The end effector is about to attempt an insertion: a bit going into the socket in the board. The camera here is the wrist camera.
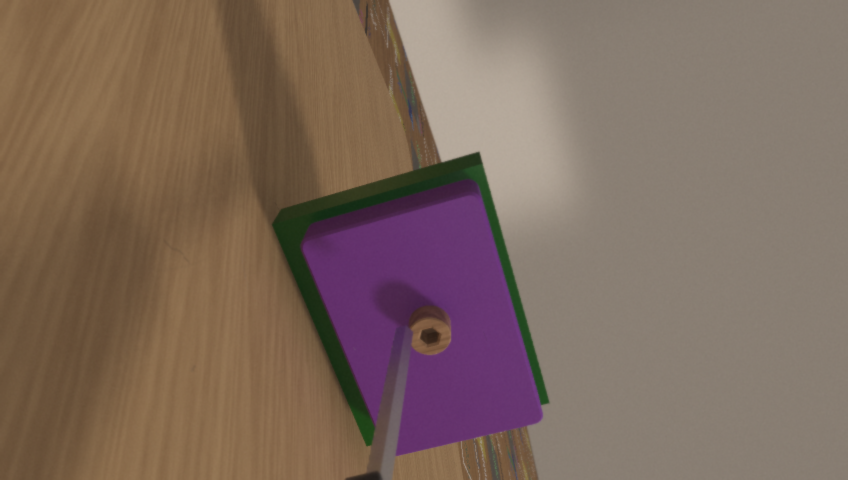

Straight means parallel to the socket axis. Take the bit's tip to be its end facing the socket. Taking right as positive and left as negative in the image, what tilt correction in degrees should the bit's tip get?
-2.2°

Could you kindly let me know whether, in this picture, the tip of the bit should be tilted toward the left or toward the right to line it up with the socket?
The tip should be tilted toward the left.

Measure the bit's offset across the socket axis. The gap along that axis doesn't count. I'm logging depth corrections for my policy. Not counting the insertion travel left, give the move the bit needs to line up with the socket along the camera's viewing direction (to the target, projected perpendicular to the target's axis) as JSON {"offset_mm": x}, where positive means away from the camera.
{"offset_mm": 6.4}

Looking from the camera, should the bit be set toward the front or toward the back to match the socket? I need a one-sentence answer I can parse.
It should be set toward the back.

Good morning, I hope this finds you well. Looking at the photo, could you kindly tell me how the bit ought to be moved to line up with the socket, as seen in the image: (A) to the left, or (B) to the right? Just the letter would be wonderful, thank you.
B

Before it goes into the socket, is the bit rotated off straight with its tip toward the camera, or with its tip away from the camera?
It's rotated with its tip away from the camera.

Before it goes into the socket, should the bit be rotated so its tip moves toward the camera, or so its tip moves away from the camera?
It should be rotated so its tip moves toward the camera.

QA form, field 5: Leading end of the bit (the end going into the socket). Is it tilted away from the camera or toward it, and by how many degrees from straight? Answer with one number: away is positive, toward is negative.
5.9°
